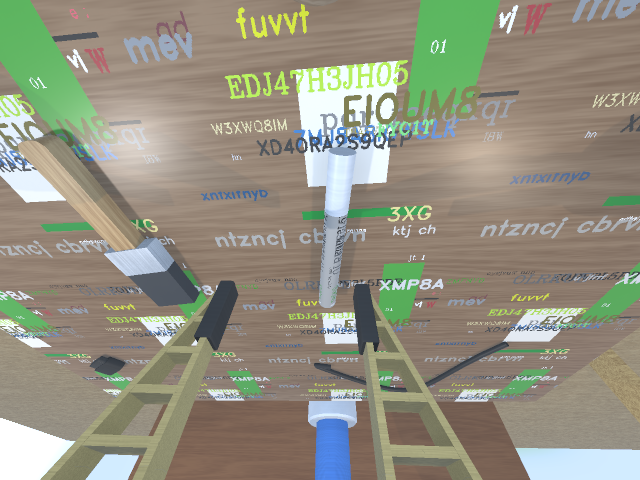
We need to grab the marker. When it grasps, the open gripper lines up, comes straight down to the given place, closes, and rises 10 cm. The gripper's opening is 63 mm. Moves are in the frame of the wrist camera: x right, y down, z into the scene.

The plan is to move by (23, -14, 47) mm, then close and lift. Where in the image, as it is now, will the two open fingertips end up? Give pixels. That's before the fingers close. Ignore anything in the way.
(290, 256) and (375, 258)

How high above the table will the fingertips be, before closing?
19 mm

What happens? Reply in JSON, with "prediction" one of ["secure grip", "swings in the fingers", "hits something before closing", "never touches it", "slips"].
{"prediction": "never touches it"}

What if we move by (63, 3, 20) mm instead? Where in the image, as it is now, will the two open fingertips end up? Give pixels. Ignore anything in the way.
(349, 285) and (450, 288)

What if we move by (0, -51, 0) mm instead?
(236, 193) and (353, 196)

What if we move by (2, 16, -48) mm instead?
(189, 367) and (381, 373)

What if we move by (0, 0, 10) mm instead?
(242, 284) and (351, 287)

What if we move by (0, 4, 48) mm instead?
(259, 279) and (343, 281)

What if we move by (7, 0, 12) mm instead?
(255, 283) and (362, 286)

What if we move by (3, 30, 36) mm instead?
(259, 320) and (350, 322)
